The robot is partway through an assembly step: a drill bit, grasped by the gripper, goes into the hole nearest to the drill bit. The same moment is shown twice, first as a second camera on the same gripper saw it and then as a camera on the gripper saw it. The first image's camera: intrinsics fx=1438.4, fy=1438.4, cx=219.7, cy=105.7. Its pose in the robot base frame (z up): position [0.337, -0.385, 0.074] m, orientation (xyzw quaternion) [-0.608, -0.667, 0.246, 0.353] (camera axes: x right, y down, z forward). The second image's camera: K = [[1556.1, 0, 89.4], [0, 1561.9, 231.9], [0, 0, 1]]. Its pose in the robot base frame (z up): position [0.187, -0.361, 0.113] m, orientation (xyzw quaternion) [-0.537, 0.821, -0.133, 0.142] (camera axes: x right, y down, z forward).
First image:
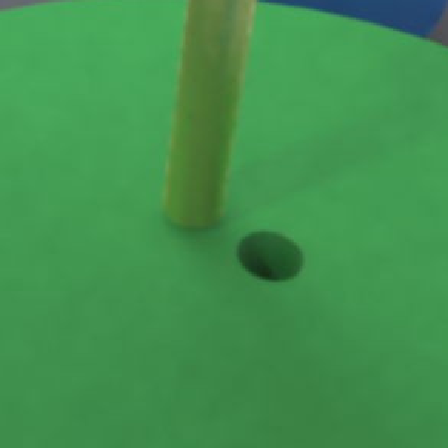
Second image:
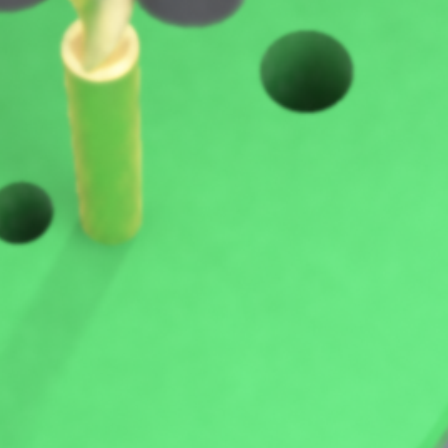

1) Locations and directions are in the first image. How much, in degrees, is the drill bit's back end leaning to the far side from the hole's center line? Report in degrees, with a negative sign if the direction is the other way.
-1
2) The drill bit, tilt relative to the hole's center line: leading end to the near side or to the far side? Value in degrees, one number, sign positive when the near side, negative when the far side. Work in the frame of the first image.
-1
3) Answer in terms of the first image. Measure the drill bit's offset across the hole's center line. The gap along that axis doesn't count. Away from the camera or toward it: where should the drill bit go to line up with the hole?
Toward it
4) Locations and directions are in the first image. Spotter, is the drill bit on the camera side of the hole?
No
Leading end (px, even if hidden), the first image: [191, 210]
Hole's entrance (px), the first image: [270, 255]
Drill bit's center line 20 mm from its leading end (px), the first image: [215, 41]
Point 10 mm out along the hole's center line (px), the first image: [292, 176]
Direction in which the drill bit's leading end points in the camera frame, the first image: [-0.11, 0.76, 0.64]
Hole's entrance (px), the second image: [20, 213]
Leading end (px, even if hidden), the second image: [111, 219]
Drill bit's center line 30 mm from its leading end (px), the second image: [100, 51]
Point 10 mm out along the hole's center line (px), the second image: [4, 168]
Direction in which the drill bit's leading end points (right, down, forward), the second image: [0.04, 0.40, 0.91]
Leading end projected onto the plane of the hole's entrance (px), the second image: [111, 220]
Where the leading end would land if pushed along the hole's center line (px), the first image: [191, 213]
